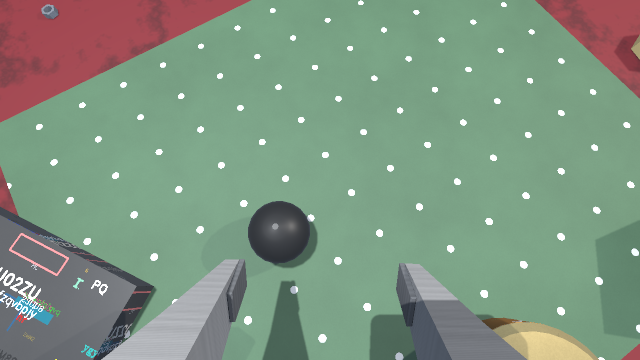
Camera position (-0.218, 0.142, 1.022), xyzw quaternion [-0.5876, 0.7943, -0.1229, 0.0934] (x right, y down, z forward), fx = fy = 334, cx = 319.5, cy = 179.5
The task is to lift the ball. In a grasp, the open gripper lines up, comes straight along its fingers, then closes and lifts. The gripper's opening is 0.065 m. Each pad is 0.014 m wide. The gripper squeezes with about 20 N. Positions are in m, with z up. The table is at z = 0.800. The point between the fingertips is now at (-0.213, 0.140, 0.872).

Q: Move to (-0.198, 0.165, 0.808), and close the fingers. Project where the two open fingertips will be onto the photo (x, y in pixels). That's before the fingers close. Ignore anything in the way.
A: (224, 264) and (329, 267)

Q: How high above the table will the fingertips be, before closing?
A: 0.008 m

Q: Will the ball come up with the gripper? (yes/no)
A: no

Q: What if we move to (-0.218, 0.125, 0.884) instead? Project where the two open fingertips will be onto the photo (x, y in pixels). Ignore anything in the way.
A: (281, 273) and (445, 277)

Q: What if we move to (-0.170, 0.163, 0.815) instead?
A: (215, 219) and (318, 221)

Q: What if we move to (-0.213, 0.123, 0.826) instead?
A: (292, 266) and (407, 269)

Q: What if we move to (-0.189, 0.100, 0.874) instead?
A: (318, 193) and (461, 196)

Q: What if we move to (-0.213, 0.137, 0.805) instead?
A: (274, 275) and (378, 277)

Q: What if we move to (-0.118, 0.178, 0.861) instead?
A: (141, 119) and (262, 121)

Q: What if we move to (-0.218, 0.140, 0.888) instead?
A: (240, 284) and (411, 288)
